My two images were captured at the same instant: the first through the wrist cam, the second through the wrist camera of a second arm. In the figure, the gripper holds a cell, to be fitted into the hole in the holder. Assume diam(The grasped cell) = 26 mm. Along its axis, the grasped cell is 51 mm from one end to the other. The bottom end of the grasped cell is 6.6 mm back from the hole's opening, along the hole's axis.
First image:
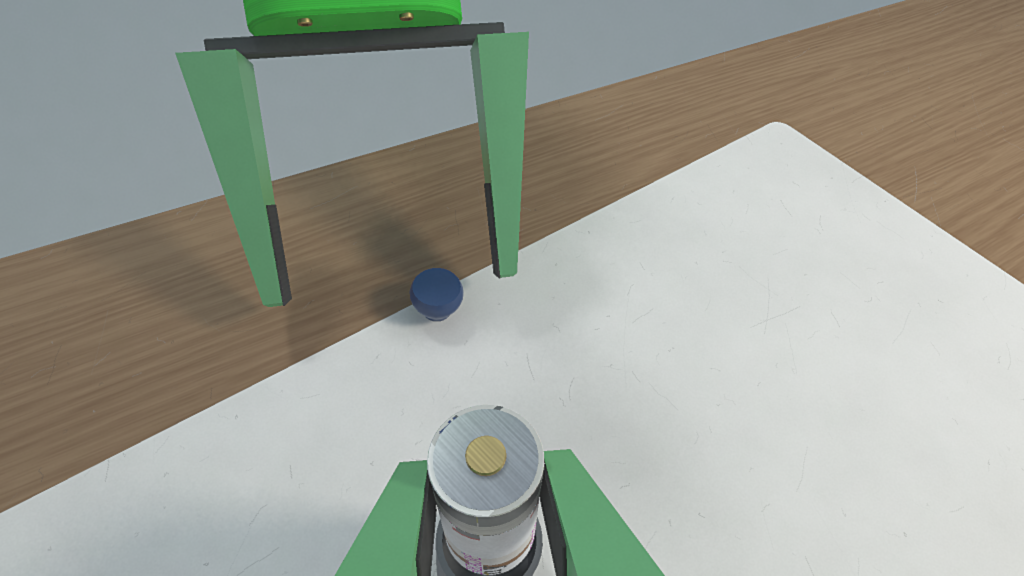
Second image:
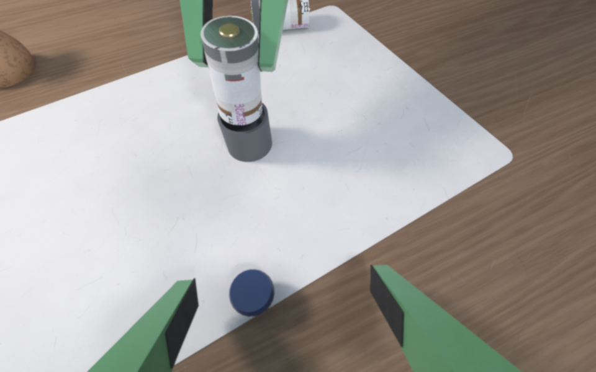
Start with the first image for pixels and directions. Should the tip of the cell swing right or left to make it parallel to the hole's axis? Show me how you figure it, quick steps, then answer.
Tip at (490, 526)
50 mm back along its center line: (485, 456)
If it were straight, that would be at (504, 460)
The difference has a component of 19.0 px left
At about 4.52 px/mm, that's 19.0 / 4.52 = 4.2 mm
Its top leans asin(4.2 / 50) = 5° that way, so its tip points right
Final answer: left

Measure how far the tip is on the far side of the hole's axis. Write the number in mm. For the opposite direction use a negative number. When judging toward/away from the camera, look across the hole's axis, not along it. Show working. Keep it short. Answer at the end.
The first image: tip at (490, 526), hole at (489, 538)
The second image: tip at (240, 109), hole at (242, 114)
Let g be the gap along the axis, d the offset away from the first image's camera, and s the offset to the right in the first image
s ≈ -0.7 mm
In the first image it looks 3.2 mm out along the axis: 0.26 g + 0.97 d + 0.01 s = 3.2
In the second image it looks 3.6 mm out along the axis: 0.71 g - 0.58 d + 0.39 s = 3.6
Solving: g = 6.7 mm, d = 1.5 mm
Final answer: 1.5

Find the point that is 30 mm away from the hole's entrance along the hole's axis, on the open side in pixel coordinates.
(497, 506)

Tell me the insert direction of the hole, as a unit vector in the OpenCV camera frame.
[-0.09, 0.61, 0.79]

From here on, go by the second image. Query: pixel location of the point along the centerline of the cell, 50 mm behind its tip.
(229, 31)

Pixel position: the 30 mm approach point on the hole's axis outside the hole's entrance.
(232, 75)

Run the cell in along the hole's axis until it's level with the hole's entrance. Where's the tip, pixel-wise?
(242, 116)

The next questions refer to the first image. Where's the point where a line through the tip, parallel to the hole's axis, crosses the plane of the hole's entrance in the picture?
(488, 532)
